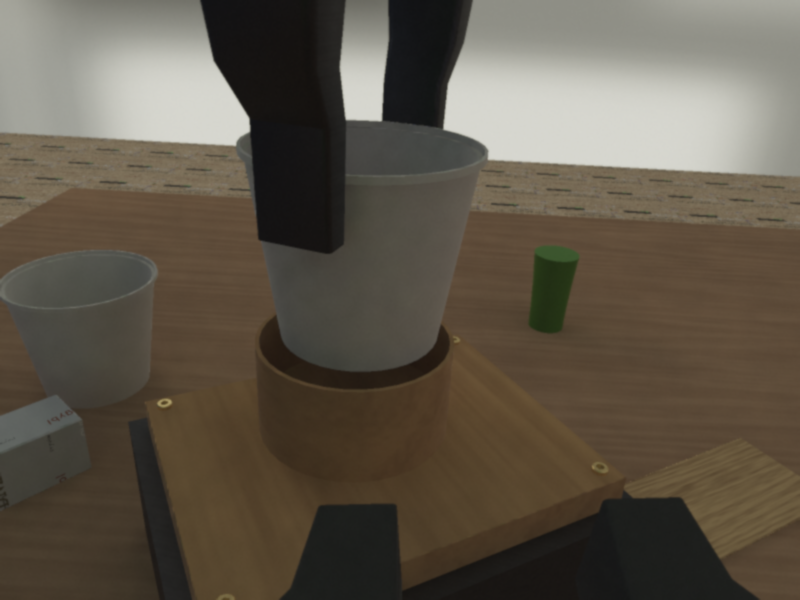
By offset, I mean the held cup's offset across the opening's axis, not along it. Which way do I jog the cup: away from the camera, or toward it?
toward

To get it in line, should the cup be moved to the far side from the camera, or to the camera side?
To the camera side, 3.9 mm.

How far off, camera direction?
3.9 mm too far from the camera.

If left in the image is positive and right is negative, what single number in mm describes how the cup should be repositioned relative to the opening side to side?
+1.2 mm

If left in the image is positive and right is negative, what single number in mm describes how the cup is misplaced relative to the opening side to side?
-1.2 mm

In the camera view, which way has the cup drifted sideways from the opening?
To the right
